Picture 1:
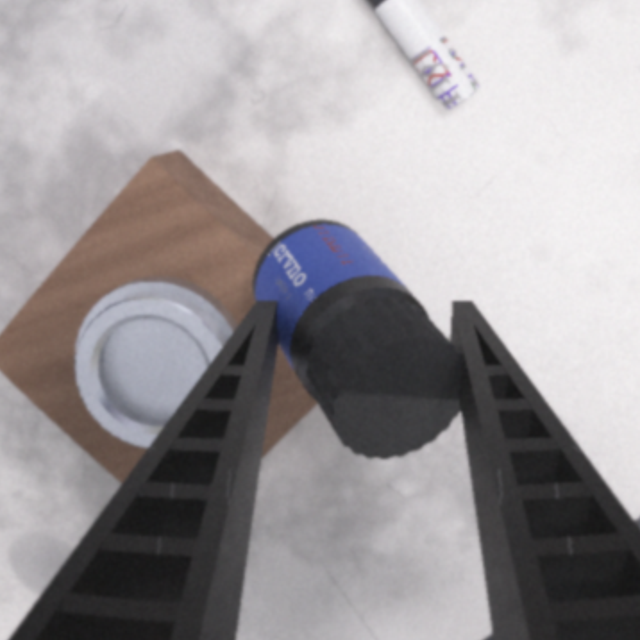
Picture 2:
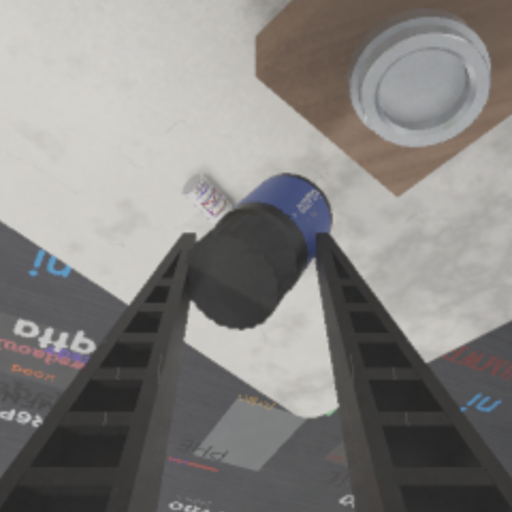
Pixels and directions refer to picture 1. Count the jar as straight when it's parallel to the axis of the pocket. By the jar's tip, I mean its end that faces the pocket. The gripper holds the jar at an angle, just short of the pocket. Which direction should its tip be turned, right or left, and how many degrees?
Right, 22 degrees
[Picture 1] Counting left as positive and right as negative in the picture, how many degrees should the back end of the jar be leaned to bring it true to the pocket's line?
22°
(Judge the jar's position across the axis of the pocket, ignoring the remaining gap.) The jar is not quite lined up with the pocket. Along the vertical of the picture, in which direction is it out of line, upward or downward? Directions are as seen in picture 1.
Upward
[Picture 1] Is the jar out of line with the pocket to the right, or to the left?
right
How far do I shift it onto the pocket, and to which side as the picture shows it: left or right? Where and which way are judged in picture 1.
36 mm to the left
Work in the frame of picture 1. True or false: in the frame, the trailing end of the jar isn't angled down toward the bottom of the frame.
False
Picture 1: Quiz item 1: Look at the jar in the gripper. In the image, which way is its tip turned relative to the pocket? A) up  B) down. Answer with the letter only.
A
